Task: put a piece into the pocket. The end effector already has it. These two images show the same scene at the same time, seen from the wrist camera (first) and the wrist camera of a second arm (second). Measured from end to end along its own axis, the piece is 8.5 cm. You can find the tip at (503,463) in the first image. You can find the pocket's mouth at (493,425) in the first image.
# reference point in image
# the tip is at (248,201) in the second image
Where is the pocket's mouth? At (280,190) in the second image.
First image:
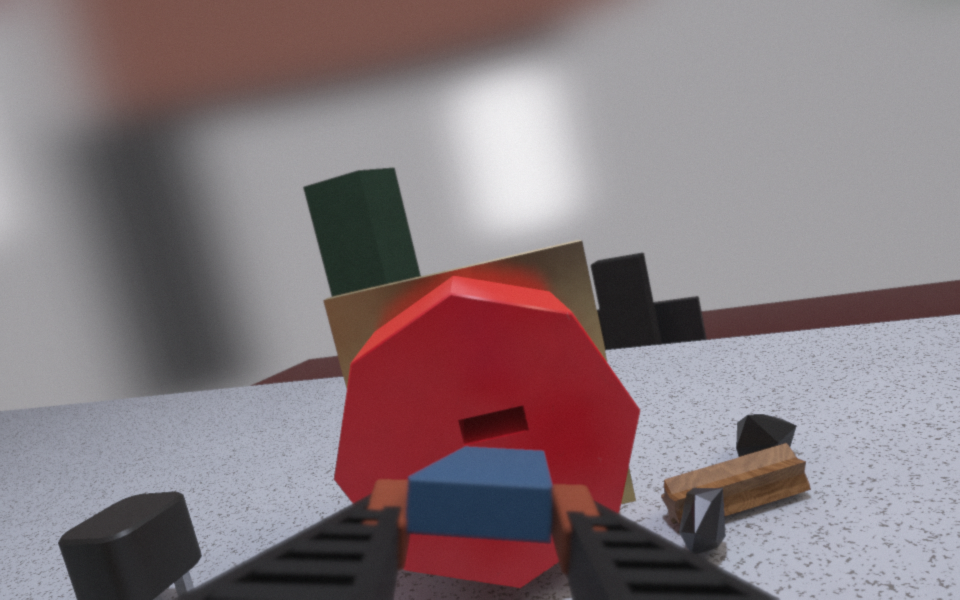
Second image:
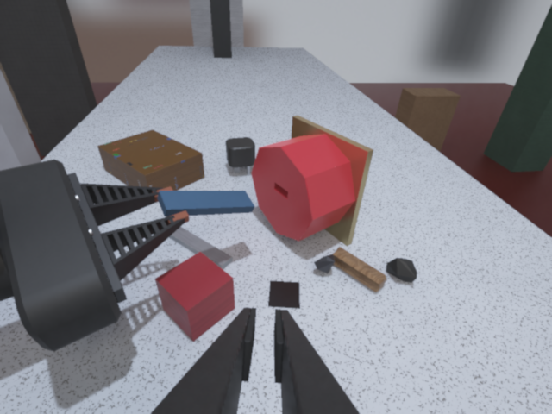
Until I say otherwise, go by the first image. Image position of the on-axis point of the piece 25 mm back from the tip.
(498,472)
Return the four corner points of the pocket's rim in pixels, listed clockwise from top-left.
(458,420), (523,405), (529,430), (464,445)
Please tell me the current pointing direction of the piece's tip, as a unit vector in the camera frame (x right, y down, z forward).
[0.10, 0.17, 0.98]
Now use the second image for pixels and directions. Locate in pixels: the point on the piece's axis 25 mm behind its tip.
(226,202)
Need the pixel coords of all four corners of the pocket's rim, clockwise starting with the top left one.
(274,182), (288,191), (287,199), (274,189)
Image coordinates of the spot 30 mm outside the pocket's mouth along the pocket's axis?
(257,199)
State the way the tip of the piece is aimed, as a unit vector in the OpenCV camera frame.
[0.77, -0.03, 0.63]
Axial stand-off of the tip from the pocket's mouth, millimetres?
41.0 mm
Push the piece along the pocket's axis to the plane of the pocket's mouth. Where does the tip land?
(281,189)
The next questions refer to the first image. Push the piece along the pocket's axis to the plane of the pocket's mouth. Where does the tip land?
(496,418)
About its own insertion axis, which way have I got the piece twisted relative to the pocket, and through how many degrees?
Clockwise, through 15 degrees.
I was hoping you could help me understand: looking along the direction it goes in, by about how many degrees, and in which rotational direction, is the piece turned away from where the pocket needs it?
15° clockwise
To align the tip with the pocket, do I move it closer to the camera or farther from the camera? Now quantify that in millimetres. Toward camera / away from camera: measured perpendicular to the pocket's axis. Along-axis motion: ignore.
2.4 mm farther
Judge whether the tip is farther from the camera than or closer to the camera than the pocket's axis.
closer
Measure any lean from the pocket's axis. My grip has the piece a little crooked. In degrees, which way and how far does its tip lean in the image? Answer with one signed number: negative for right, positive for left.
-4°
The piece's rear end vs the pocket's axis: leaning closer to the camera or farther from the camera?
closer
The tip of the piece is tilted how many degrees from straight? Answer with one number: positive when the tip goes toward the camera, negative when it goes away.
-18°
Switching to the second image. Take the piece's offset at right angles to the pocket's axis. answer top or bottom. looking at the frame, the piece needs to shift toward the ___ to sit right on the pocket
bottom
